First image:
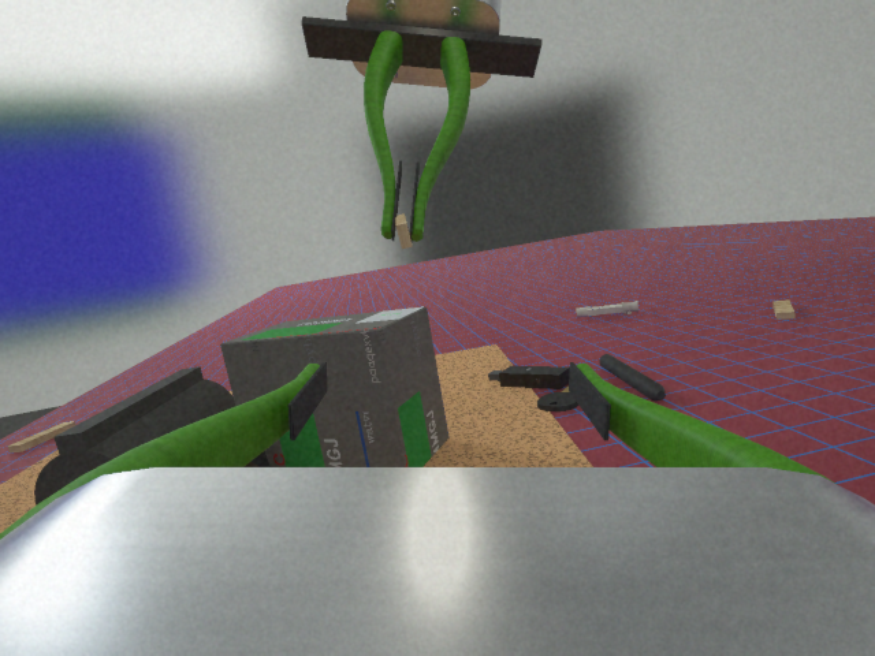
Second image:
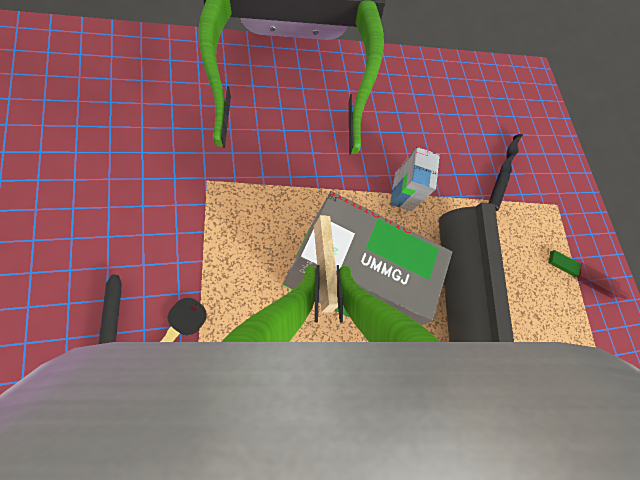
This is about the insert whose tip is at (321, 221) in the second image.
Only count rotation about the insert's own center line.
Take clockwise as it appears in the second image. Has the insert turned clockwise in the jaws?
yes
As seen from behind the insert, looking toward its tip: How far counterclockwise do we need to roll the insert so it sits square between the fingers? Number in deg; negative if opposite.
+18
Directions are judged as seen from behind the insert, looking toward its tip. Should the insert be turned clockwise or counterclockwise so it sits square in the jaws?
counterclockwise
